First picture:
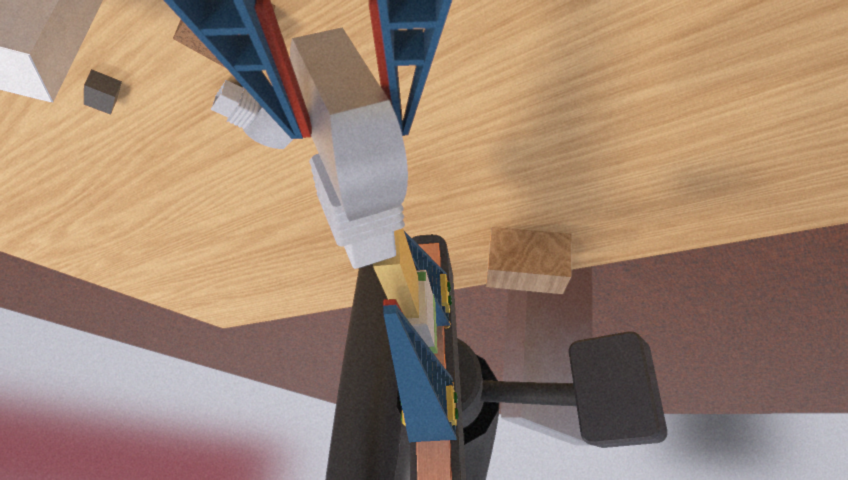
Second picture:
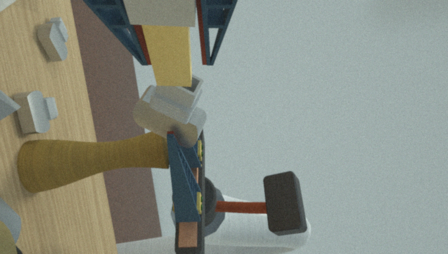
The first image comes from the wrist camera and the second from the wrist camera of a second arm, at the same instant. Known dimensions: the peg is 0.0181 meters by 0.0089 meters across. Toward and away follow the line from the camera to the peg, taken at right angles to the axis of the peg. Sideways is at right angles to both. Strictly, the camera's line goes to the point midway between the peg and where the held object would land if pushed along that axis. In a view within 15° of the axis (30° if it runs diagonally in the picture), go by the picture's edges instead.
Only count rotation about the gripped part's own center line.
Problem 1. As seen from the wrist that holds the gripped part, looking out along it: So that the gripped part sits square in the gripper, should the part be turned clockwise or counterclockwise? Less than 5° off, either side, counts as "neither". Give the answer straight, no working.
Clockwise
